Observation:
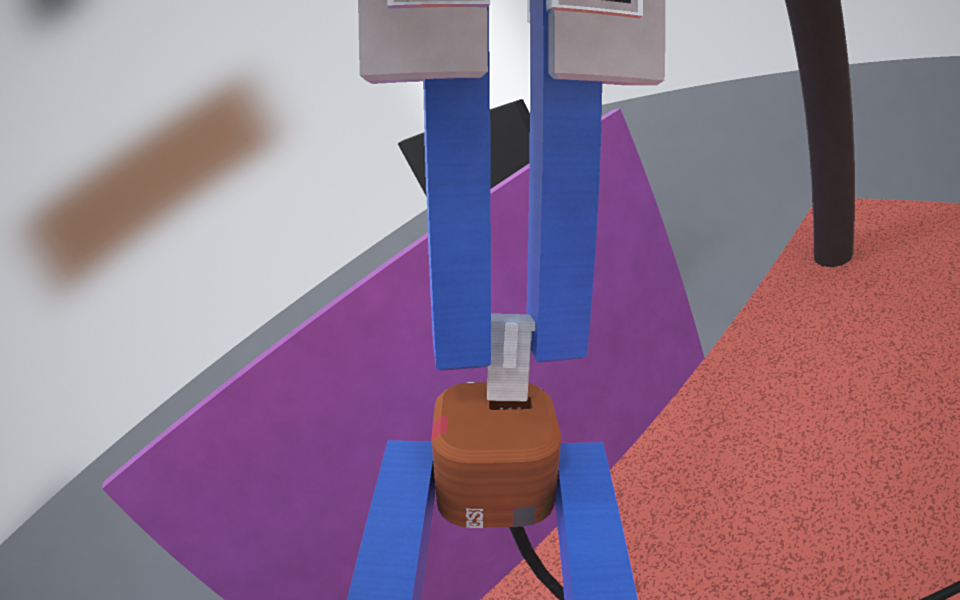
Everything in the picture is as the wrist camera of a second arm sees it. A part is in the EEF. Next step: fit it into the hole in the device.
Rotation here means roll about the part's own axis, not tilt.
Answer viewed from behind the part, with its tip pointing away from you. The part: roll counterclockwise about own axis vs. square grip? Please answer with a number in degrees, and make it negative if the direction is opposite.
-8.4

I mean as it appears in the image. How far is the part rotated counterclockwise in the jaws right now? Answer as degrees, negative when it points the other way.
-8.4

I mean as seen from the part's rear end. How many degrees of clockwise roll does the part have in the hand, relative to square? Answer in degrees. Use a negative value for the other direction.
8.4
